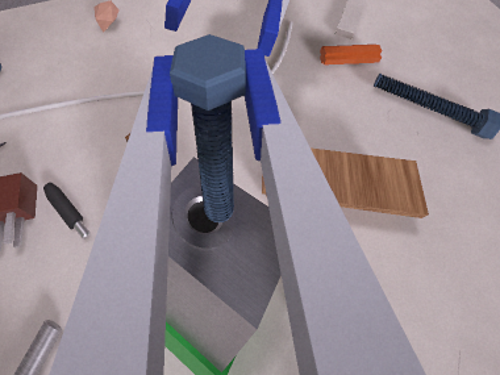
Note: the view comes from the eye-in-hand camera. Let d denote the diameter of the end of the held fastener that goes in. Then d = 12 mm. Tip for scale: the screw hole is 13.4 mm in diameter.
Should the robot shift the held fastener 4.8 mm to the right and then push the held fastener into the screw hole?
No. That move goes the wrong way. Tilt the held fastener's tail end 11.5° to the right and 5.0° away from the viewer, pivoting on its tip. Shift the held fastener 4.8 mm to the left. Then push it straight in.
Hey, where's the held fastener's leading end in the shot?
(218, 208)
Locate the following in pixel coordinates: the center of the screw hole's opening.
(204, 214)
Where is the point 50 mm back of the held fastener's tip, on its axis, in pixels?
(213, 126)
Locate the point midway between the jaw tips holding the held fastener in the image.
(209, 69)
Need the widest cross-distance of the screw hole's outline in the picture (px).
33 px
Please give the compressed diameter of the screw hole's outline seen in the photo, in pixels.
30 px
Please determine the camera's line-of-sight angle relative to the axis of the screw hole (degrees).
29.1°
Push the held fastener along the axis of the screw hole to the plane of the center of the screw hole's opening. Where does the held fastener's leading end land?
(215, 218)
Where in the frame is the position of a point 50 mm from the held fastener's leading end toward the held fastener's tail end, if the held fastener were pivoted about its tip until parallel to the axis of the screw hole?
(248, 125)
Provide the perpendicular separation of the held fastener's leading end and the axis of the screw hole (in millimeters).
4.8 mm
